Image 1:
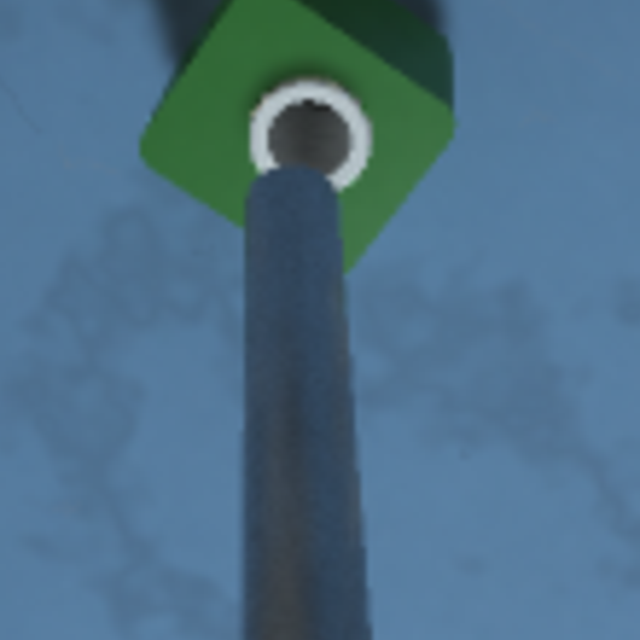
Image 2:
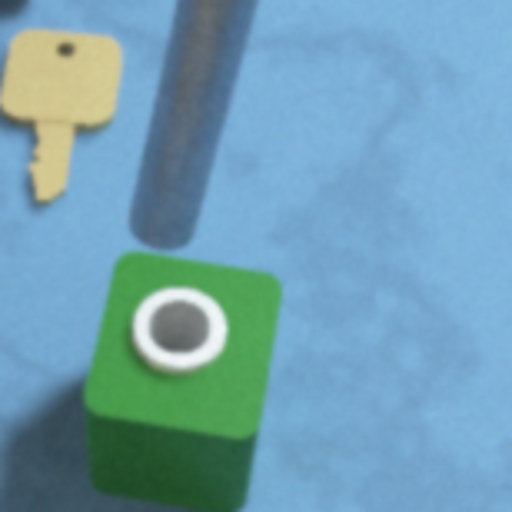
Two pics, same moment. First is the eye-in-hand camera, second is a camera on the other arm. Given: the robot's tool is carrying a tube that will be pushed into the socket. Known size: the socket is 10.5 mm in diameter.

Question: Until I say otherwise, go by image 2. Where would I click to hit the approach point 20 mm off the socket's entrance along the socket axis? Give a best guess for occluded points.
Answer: (183, 259)

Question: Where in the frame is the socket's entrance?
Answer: (179, 326)

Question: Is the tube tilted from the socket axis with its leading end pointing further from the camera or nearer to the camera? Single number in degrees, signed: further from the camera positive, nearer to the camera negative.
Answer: -11

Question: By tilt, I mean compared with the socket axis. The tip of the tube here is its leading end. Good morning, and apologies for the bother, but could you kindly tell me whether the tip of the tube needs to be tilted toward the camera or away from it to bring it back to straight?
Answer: Away

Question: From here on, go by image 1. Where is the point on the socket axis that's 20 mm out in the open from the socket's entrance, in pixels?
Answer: (296, 199)

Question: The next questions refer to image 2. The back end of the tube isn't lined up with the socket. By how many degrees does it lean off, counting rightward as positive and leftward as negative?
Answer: +9°

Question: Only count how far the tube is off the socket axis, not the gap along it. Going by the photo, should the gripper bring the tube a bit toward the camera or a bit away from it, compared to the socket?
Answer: A bit away from the camera, 1 mm.

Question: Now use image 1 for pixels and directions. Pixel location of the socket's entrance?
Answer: (309, 140)

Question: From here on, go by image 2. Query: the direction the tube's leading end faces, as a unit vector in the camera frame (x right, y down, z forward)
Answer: [-0.19, 0.60, 0.78]

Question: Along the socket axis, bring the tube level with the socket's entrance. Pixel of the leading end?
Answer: (157, 332)

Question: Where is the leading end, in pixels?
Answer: (161, 225)

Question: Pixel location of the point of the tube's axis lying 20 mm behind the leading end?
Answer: (187, 121)

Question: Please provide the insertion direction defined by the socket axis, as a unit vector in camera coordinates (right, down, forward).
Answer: [-0.04, 0.46, 0.89]

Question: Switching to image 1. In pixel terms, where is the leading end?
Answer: (292, 204)

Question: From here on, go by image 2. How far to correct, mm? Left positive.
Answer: -3 mm

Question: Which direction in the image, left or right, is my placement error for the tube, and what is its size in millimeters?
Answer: Left, 3 mm

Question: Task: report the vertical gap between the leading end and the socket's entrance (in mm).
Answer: 31

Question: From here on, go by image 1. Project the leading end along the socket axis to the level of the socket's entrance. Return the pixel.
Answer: (312, 112)

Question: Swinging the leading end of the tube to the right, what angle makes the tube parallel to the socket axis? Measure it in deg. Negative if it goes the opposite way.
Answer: 8

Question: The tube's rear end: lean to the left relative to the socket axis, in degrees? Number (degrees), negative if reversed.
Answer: -8

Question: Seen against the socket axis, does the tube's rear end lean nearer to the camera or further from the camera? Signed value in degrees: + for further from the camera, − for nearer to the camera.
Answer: 11

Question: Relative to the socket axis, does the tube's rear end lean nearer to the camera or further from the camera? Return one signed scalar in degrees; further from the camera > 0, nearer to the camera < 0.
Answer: 11
